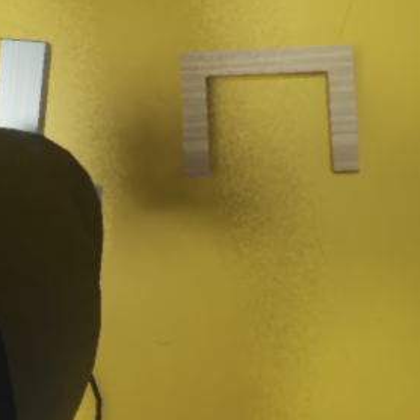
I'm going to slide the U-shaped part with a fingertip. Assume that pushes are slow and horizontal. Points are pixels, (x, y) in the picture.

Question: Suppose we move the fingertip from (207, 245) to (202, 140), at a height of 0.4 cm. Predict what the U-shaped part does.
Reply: It slides, and turns clockwise by about 15° (seen from above).
